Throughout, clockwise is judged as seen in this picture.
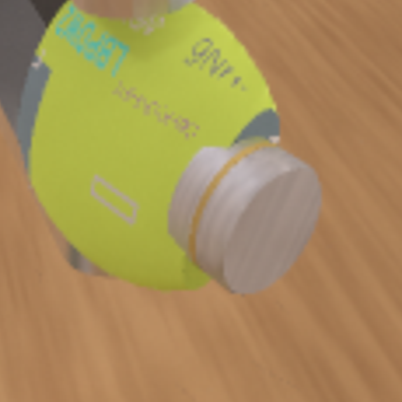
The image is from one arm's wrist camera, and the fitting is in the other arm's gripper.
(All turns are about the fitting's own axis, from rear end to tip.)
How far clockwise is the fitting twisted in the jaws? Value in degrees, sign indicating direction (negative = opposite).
17
